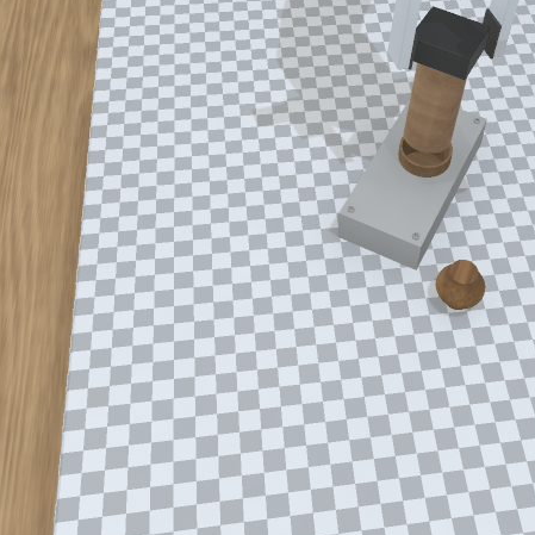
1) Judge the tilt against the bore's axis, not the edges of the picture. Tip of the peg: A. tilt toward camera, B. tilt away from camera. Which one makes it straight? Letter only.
B
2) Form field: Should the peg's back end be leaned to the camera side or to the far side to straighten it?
The back end should be leaned 6° to the camera side.
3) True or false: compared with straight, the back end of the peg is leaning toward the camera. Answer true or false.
false
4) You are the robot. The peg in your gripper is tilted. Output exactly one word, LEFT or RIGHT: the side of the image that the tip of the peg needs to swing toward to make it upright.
RIGHT
